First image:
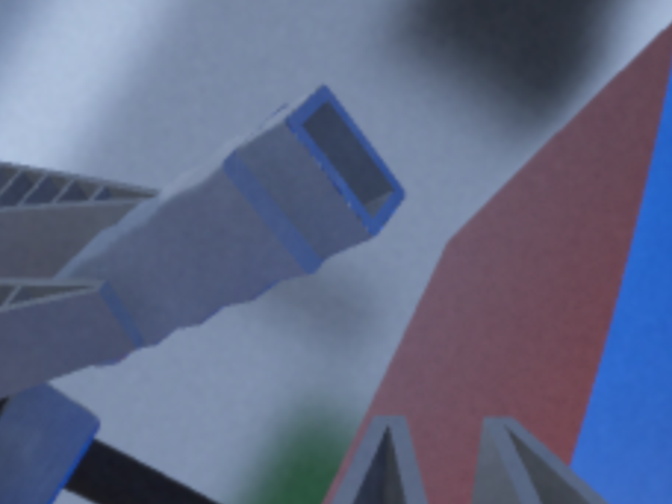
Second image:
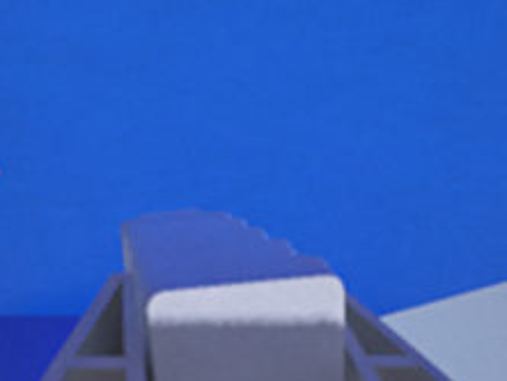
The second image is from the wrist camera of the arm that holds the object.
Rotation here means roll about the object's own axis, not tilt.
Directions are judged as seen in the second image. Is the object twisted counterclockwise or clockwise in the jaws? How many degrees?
6° counterclockwise
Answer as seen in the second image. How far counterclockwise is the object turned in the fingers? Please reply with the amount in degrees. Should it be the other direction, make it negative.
6
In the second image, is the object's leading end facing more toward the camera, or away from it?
away
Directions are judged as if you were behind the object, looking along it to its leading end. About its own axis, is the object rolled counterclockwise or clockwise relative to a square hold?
counterclockwise
